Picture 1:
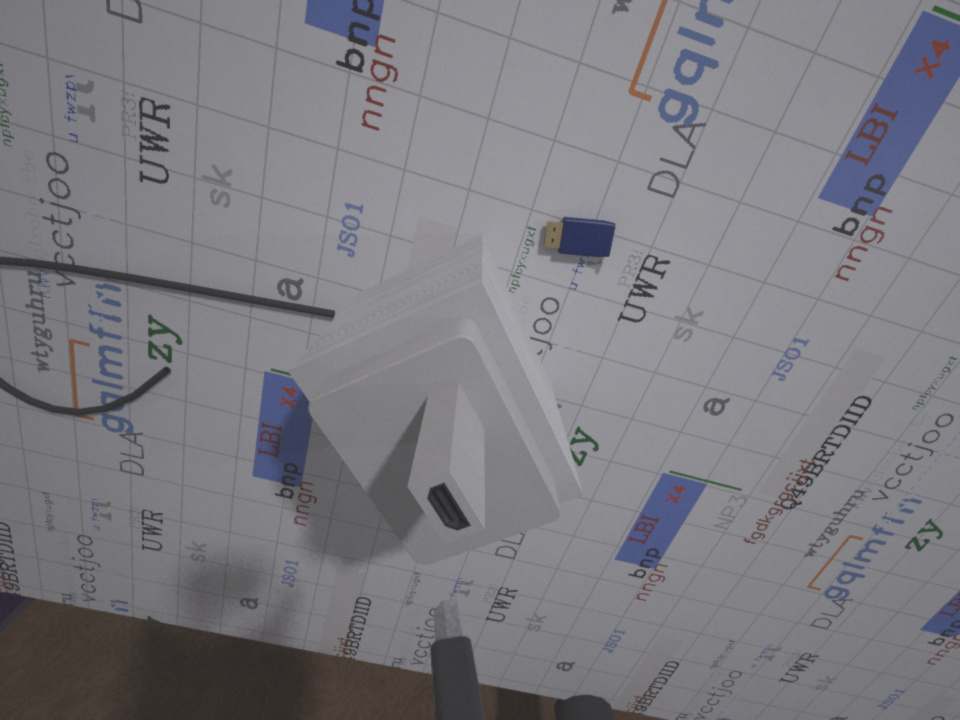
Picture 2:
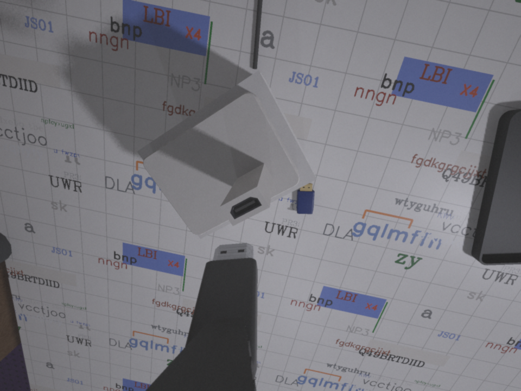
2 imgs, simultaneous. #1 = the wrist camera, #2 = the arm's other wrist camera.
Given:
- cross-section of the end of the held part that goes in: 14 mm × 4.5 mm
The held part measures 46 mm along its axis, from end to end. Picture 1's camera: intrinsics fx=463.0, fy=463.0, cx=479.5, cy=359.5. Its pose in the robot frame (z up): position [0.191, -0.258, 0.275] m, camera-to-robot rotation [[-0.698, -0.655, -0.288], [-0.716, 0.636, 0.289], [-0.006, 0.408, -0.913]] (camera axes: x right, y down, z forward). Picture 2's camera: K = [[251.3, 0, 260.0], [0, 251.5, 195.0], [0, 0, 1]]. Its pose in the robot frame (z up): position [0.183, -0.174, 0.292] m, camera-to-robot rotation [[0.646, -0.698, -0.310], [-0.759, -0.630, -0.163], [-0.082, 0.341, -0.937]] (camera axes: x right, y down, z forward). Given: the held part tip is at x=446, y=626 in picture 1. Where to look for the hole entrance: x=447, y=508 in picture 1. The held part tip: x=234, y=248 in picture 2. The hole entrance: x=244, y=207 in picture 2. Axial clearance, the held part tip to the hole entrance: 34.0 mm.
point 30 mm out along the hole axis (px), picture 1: x=436, y=610
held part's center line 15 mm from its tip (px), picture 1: x=455, y=703
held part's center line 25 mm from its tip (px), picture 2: x=226, y=309
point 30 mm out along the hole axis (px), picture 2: x=233, y=237
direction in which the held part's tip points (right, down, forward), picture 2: [0.00, -0.50, 0.86]
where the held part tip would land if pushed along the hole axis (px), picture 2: x=246, y=211
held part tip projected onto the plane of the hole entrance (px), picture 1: x=455, y=506
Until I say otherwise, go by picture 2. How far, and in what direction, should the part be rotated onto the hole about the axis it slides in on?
25 degrees counterclockwise
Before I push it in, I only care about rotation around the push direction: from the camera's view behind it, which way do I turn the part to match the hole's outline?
Counterclockwise
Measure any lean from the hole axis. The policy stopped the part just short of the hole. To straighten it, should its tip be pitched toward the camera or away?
Its tip should be pitched away from the camera.
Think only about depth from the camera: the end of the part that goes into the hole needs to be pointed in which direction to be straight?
Away from the camera
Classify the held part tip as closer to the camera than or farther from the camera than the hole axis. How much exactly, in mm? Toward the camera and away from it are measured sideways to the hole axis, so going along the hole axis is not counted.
farther, 1.7 mm
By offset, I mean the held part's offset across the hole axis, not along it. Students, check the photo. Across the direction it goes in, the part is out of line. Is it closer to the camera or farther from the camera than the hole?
Farther
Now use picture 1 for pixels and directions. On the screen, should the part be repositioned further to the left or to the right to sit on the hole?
It should be repositioned further to the left.
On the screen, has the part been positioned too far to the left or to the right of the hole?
It has been positioned too far to the right.
